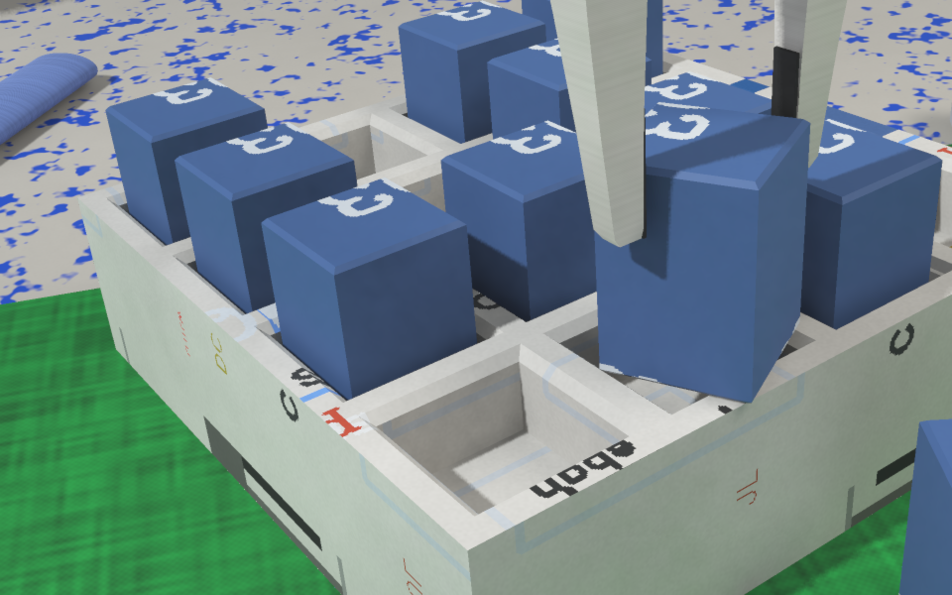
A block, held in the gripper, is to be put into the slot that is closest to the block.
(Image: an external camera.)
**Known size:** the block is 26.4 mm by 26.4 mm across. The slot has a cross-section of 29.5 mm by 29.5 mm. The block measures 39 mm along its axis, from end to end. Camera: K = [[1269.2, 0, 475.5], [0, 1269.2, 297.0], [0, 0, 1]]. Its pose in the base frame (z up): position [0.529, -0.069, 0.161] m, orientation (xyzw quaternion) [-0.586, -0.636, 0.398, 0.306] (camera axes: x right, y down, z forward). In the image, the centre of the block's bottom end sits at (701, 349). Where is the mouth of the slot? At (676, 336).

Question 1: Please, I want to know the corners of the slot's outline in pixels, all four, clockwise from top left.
(558, 333), (680, 278), (799, 339), (672, 404)
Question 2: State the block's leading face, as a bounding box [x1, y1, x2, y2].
[607, 302, 792, 403]
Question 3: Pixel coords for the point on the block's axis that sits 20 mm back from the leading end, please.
(702, 247)
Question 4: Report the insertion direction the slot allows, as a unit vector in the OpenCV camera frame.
[0.08, 0.87, 0.50]
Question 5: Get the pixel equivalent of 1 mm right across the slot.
5.8
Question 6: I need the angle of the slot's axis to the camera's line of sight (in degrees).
58
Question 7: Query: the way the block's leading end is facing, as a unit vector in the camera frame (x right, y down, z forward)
[0.08, 0.86, 0.50]
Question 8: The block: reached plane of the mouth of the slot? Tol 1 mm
yes
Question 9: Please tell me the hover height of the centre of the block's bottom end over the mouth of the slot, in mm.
0.3
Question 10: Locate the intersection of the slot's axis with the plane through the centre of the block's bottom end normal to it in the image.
(676, 335)
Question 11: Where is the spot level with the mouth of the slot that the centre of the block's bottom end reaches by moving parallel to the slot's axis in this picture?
(701, 350)
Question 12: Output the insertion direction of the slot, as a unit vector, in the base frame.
[0.00, 0.00, -1.00]
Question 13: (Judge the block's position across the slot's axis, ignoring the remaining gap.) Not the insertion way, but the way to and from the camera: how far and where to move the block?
4.5 mm farther from the camera
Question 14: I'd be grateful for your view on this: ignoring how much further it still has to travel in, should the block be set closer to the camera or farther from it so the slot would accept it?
farther
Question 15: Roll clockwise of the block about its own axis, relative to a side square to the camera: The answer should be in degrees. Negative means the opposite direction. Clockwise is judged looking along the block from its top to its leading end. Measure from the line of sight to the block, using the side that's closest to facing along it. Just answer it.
20
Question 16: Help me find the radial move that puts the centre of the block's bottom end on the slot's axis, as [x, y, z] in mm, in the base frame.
[-4.6, -4.1, 0.0]
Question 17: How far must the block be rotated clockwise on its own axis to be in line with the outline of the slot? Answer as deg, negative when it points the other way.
26
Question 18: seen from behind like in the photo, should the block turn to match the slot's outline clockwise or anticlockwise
clockwise
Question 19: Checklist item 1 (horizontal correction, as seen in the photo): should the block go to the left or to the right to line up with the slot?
Left
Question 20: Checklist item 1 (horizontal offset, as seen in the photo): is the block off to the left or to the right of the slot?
Right
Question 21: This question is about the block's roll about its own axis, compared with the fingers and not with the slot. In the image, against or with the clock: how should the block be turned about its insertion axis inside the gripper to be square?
with the clock
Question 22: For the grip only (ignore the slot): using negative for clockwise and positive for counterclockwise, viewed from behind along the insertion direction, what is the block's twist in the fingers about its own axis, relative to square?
26°
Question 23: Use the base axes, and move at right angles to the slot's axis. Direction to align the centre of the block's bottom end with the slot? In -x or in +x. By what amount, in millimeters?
4.6 mm -x
